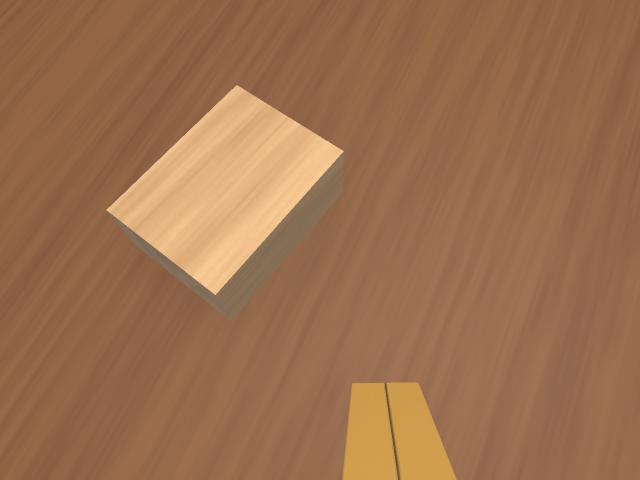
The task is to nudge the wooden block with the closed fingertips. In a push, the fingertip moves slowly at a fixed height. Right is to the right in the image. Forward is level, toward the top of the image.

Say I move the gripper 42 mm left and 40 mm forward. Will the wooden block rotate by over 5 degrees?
Yes

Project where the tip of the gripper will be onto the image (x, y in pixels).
(161, 194)

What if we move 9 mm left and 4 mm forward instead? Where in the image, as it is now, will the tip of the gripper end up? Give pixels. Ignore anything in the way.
(329, 374)

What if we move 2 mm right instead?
(393, 399)

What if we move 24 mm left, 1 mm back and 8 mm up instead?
(233, 396)
